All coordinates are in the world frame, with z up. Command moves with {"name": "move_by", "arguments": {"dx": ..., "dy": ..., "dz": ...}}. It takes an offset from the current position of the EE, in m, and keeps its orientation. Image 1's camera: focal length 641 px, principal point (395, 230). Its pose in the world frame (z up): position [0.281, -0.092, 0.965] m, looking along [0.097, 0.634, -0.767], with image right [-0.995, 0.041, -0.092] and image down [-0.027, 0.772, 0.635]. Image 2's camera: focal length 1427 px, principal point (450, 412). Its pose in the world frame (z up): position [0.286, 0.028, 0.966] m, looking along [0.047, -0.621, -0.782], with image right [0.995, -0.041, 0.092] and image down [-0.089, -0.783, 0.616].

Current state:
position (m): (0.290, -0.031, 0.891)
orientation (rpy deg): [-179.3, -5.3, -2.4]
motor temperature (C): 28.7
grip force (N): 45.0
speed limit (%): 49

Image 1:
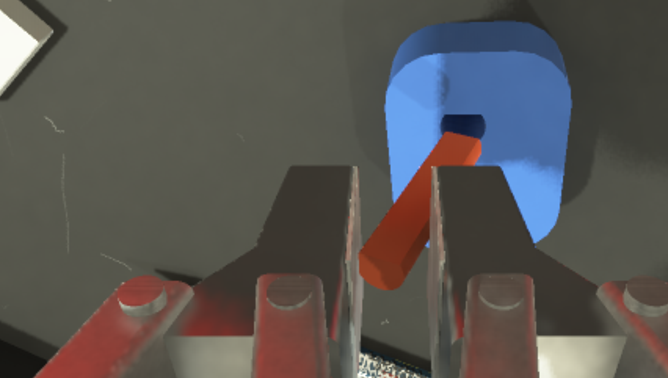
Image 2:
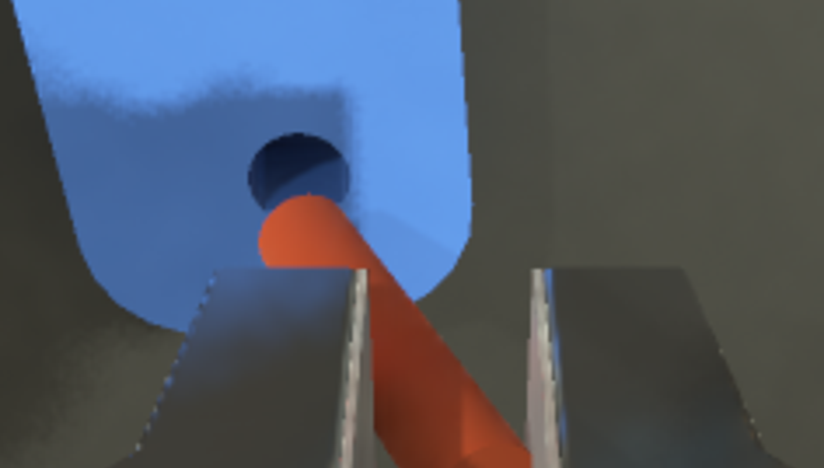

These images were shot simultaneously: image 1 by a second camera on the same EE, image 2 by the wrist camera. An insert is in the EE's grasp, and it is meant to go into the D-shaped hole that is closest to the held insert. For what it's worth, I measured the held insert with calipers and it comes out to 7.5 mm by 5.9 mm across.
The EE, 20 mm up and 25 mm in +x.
{"name": "move_by", "arguments": {"dx": 0.025, "dy": 0.000, "dz": 0.020}}
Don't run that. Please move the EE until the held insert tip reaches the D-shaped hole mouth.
{"name": "move_by", "arguments": {"dx": 0.000, "dy": 0.001, "dz": -0.008}}
